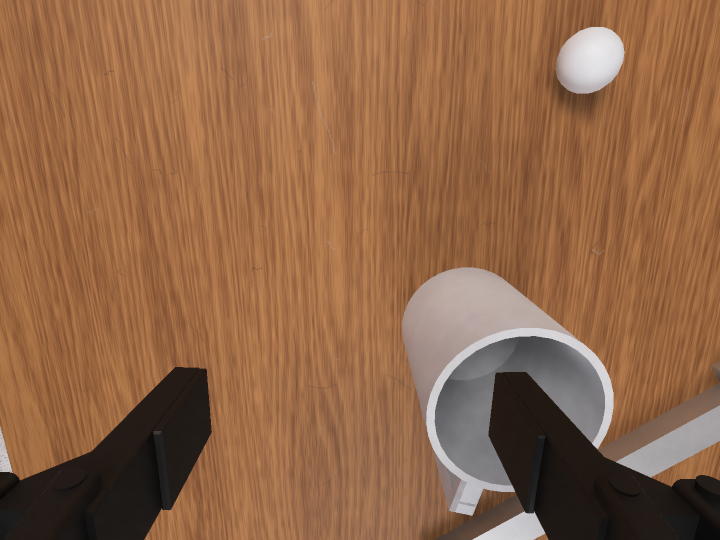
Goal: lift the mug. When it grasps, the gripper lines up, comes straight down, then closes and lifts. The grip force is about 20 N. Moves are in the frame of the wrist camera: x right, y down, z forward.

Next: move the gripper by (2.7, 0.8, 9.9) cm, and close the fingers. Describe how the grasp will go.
It's held firmly, and lifts cleanly.
